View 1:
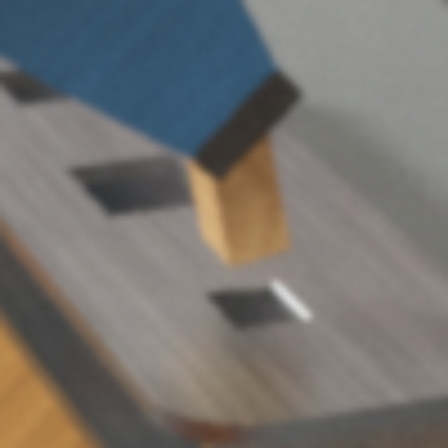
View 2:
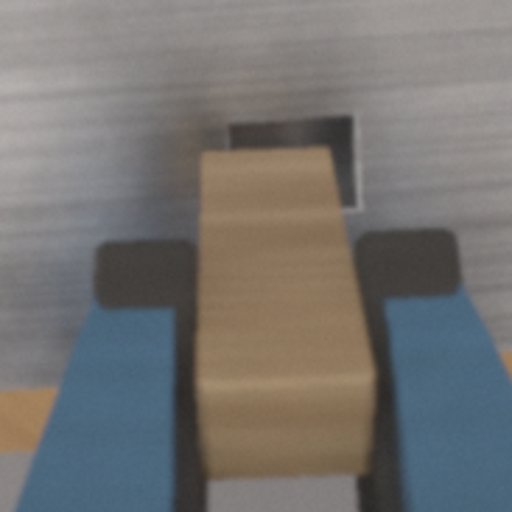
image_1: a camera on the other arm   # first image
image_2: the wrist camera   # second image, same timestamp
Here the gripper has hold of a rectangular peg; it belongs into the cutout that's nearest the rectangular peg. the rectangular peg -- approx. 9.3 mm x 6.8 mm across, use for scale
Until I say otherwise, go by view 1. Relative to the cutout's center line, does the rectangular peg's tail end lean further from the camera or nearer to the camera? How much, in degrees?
1 degree nearer
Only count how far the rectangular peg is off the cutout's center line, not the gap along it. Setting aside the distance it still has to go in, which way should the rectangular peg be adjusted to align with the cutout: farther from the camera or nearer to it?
Nearer
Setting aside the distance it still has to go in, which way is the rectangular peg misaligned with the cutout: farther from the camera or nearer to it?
Farther
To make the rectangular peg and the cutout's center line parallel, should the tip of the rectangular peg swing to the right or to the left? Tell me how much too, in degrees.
9 degrees left
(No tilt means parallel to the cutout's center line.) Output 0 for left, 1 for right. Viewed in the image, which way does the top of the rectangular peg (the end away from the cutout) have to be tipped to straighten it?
1
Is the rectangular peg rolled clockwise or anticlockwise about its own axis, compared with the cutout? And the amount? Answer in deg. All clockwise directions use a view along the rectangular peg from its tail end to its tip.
1 degree clockwise
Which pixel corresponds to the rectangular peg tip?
(247, 246)
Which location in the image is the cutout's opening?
(256, 305)
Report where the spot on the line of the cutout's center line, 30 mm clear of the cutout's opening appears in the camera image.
(251, 33)
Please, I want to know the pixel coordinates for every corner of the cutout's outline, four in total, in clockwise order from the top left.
(206, 294), (273, 283), (307, 317), (238, 328)
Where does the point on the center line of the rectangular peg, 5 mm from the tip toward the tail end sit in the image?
(239, 203)
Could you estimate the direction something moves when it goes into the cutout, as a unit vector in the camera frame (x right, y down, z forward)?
[0.03, 0.93, 0.36]
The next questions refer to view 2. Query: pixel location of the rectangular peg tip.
(266, 189)
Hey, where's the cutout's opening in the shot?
(294, 167)
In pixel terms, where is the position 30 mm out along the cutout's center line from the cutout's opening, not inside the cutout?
(340, 312)
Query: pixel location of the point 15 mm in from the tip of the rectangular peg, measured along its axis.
(275, 293)
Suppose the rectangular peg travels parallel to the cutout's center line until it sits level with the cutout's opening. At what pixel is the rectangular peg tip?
(261, 168)
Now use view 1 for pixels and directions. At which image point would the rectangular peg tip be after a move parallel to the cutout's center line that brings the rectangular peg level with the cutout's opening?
(248, 296)
